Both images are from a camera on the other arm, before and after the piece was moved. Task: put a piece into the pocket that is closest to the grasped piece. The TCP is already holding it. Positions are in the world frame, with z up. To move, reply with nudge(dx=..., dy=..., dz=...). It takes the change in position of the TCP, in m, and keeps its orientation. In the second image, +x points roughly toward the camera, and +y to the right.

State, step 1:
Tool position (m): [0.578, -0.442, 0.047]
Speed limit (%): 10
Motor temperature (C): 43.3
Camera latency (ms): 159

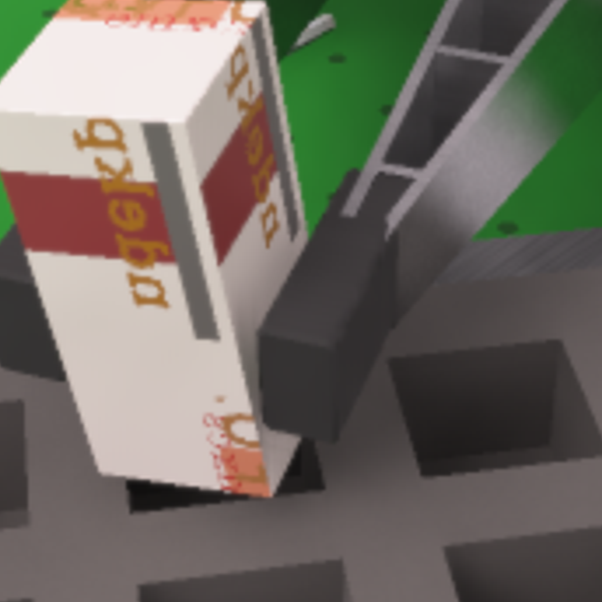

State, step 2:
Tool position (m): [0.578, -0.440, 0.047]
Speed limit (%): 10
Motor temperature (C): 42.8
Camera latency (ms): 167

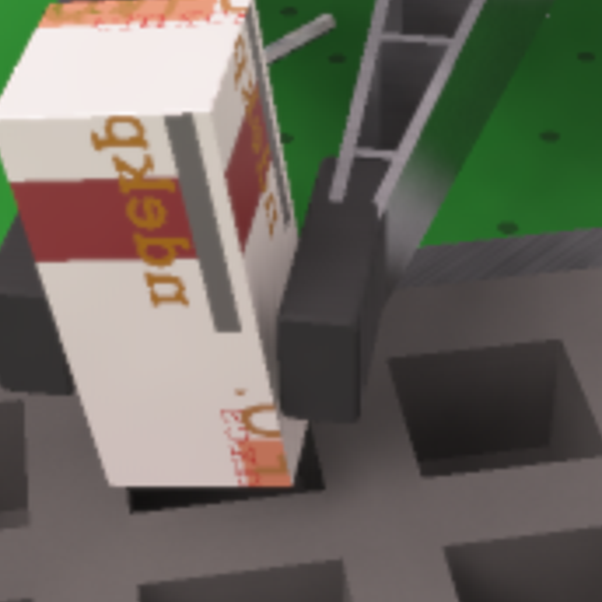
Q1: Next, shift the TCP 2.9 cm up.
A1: nudge(dx=0.000, dy=0.000, dz=0.029)

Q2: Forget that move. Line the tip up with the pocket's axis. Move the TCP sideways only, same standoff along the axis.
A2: nudge(dx=-0.003, dy=0.000, dz=0.000)
